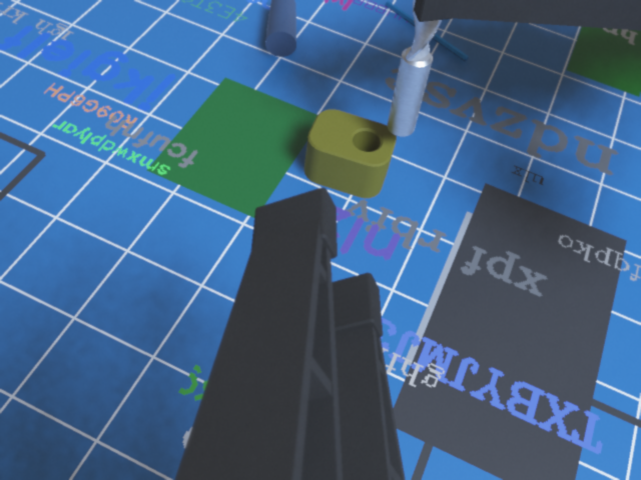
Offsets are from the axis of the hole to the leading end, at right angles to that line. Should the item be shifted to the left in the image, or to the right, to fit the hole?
It should be shifted to the left.

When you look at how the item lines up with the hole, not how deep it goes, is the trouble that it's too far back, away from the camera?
Yes

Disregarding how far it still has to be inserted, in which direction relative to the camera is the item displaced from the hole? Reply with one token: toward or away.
away

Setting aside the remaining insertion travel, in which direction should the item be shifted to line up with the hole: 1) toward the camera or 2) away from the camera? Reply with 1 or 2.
1

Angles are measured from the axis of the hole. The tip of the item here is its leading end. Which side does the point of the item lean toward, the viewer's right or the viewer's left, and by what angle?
The viewer's right, 2°

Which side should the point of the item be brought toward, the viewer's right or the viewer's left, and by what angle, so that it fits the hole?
The viewer's left, 2°
